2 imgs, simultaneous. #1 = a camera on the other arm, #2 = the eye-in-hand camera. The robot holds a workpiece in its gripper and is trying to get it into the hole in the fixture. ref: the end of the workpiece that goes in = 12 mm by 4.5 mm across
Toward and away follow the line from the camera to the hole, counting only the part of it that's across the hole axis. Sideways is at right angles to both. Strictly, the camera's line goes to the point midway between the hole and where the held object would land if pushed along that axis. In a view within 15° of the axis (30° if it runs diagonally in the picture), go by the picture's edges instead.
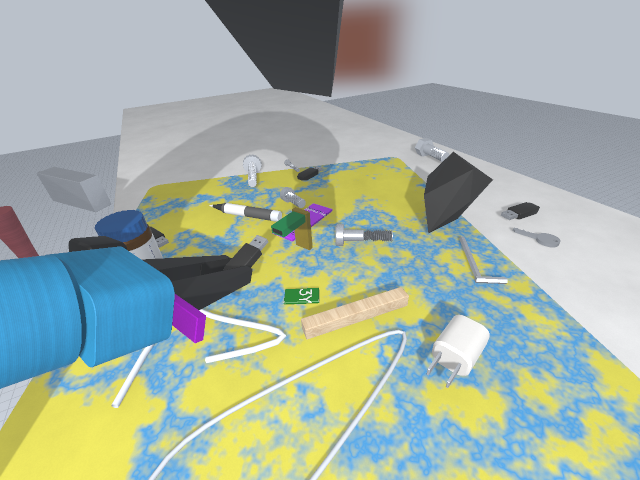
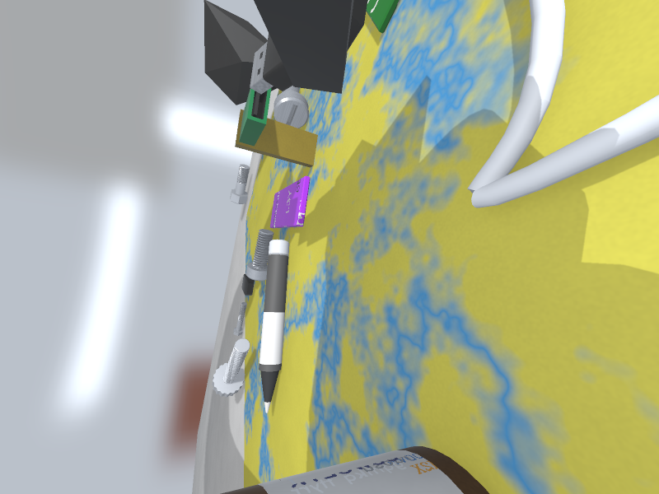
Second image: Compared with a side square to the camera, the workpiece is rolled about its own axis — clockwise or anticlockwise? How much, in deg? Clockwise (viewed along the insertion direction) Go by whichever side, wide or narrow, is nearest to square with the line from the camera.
Anticlockwise, 35°

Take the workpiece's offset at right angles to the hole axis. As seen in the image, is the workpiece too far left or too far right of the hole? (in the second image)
Too far left
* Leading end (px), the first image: [262, 238]
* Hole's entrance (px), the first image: [277, 231]
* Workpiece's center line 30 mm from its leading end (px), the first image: [240, 264]
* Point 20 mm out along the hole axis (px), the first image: [261, 242]
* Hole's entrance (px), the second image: [259, 103]
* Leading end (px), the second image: [257, 74]
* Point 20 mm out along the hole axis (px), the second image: [269, 77]
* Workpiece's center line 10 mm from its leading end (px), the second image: [273, 61]
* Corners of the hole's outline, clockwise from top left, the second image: [255, 85], [267, 90], [263, 119], [251, 115]
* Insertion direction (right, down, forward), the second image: [-0.41, -0.06, 0.91]
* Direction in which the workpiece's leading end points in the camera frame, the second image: [-0.68, -0.10, 0.73]
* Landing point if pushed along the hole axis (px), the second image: [250, 98]
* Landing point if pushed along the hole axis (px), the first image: [277, 228]
